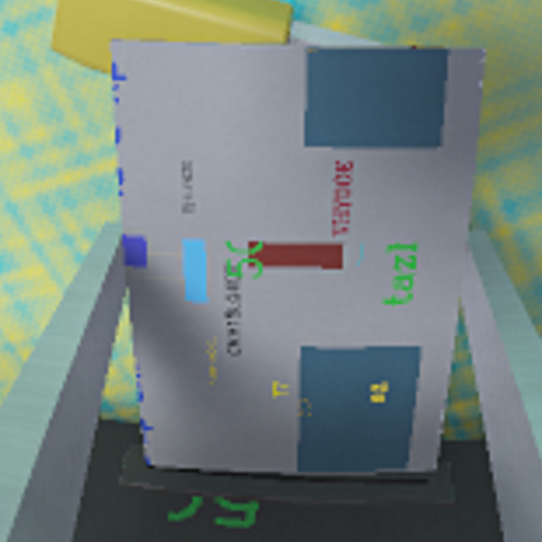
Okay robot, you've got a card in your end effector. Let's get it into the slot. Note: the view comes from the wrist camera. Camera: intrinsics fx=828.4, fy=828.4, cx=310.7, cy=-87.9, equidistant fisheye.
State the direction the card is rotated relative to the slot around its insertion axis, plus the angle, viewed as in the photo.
counterclockwise, 3°
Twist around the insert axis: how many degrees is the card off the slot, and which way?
3°, counterclockwise
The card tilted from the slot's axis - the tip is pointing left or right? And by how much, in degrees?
0°
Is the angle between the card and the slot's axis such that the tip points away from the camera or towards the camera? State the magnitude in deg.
5° towards
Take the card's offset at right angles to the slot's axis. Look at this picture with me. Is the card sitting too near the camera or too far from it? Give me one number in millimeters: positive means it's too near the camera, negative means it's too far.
+2.1 mm
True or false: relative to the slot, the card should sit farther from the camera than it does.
True
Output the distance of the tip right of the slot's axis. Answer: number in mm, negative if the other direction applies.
+0.7
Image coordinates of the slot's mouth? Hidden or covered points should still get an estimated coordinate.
(287, 478)
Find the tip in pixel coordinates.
(291, 472)
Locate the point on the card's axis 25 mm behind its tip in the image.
(292, 377)
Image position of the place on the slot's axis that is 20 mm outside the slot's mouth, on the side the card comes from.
(288, 413)
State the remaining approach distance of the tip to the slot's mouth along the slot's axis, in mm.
4.8 mm
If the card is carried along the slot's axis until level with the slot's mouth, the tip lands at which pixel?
(290, 486)
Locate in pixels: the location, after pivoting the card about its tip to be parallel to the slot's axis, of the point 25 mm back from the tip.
(293, 386)
